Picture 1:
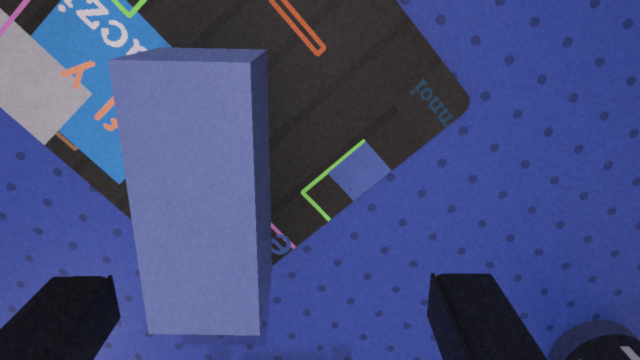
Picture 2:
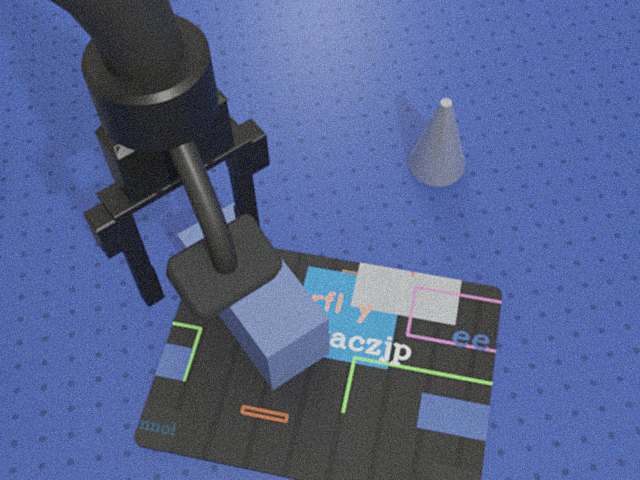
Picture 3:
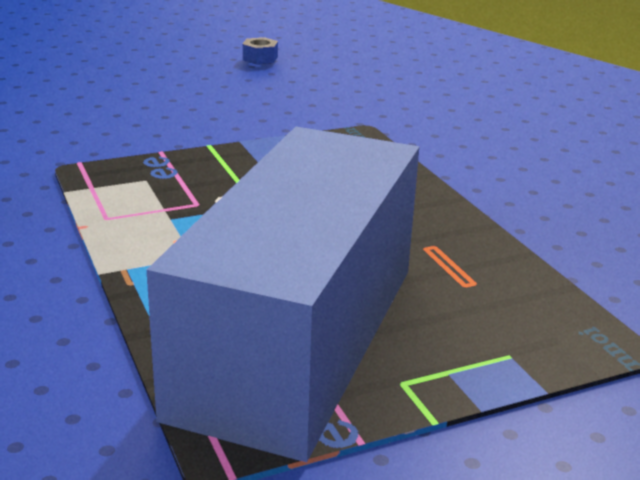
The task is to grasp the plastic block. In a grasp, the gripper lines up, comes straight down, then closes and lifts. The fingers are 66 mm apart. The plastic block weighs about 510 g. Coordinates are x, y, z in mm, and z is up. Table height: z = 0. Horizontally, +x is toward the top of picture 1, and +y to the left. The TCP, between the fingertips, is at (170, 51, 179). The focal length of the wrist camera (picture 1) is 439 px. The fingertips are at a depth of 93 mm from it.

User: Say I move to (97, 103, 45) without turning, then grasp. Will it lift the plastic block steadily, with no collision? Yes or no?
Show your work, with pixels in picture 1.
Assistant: Open fingertips: (148, 260) and (267, 259)
Their height above the table: 45 mm
Way in: clear.
The fingers overlap it by 21 mm from their tips.
Width at the pads: 59 mm
Once gripped, the pads press on it head-on.
Weight: about 510 g
Center of mass: (209, 188), 38 mm horizontally from the middle of where it's gripped
The pads can hold that.
Answer: Yes

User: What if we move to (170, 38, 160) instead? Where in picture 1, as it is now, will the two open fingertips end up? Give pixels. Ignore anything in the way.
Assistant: (201, 252) and (465, 250)

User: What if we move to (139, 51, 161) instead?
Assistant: (164, 351) and (405, 350)

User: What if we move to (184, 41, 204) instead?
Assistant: (98, 322) and (546, 319)

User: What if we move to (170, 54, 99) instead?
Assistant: (198, 169) and (372, 168)

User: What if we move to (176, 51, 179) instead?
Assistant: (112, 271) and (431, 269)
